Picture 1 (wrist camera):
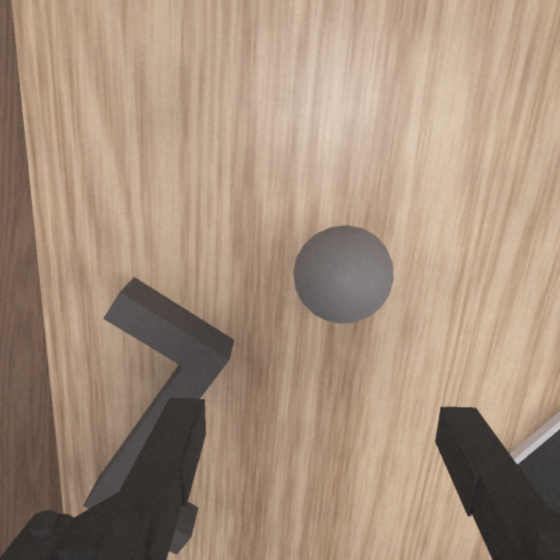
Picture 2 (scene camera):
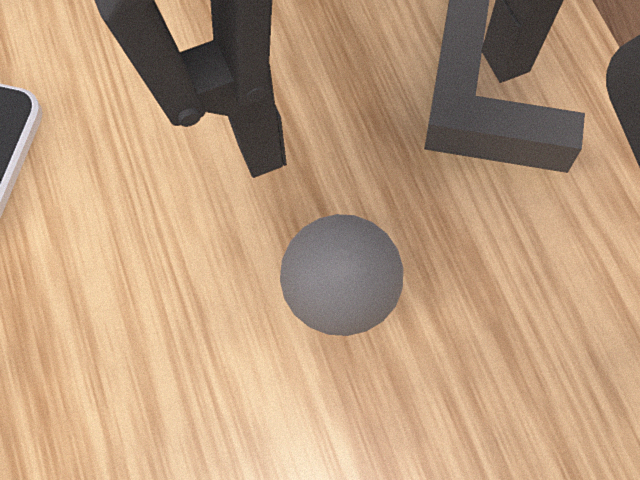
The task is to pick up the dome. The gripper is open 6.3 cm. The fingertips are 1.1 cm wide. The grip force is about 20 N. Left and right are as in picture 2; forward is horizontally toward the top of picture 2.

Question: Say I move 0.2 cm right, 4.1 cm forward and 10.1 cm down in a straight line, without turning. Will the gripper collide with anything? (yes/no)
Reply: yes
